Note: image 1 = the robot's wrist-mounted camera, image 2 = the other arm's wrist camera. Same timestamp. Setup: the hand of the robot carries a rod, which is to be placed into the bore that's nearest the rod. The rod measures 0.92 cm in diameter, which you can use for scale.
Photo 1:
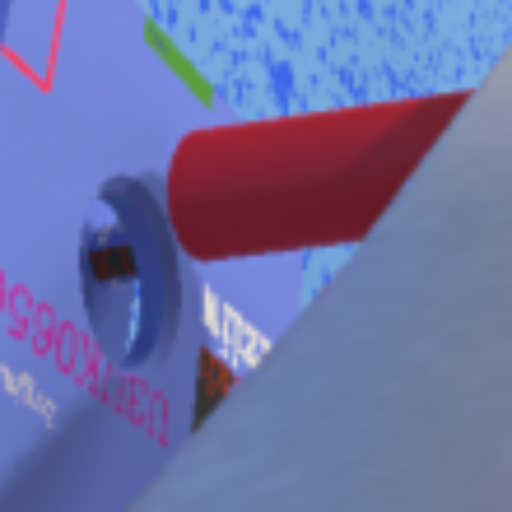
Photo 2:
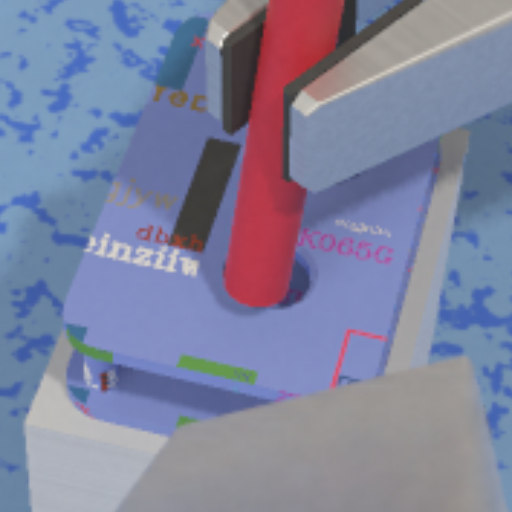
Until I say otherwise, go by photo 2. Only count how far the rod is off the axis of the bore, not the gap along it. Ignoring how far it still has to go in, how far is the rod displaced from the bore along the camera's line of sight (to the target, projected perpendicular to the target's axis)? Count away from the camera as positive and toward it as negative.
-5 mm

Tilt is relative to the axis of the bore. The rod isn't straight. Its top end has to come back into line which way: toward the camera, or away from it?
toward

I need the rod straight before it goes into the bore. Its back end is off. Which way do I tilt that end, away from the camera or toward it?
Toward the camera.

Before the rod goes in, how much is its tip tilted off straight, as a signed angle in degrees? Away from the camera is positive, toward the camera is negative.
-5.6°

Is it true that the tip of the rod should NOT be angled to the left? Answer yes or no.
yes

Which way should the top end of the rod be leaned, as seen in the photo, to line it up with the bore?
Left

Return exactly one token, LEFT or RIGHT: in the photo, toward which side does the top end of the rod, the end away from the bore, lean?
RIGHT

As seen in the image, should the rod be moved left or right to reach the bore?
Right

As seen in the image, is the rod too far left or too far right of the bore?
Too far left

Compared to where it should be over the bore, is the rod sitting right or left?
left
